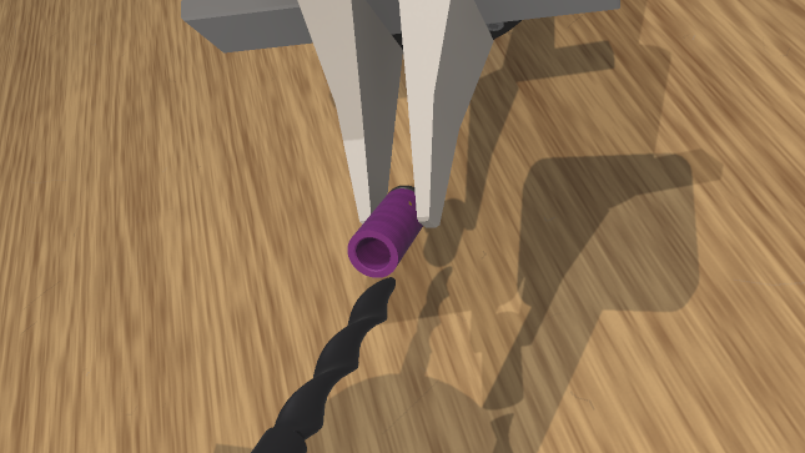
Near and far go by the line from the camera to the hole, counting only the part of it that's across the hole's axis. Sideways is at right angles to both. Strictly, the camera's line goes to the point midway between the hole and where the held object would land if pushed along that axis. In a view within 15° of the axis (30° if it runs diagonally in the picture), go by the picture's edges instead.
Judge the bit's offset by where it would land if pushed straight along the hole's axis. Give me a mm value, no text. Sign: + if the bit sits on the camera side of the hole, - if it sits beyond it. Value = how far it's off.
-3.8

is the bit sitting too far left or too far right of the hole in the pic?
too far right

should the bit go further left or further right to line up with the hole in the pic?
further left

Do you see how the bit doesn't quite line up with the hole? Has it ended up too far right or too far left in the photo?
It's ended up too far right.
